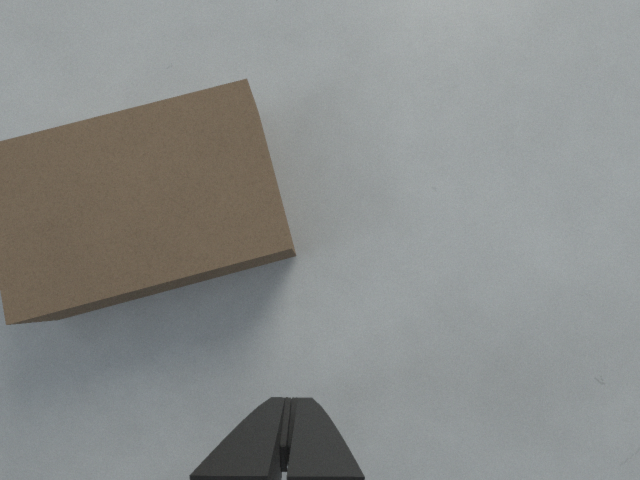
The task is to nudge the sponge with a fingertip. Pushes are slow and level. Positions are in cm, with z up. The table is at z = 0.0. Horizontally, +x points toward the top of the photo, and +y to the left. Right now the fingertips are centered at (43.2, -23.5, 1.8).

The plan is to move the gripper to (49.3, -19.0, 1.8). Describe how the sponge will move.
It slides along with almost no turn.

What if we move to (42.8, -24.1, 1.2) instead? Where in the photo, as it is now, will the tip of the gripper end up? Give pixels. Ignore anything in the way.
(308, 415)

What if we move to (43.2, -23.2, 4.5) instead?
(273, 436)
